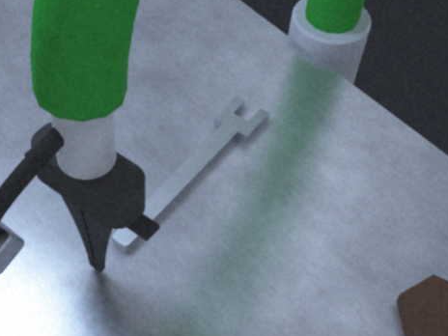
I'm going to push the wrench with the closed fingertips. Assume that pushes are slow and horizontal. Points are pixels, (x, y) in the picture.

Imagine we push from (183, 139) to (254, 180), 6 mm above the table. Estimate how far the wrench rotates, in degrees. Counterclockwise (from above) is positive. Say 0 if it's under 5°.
-32

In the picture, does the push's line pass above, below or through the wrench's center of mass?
Above it

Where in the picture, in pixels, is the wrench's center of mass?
(196, 165)

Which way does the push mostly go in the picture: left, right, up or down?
right
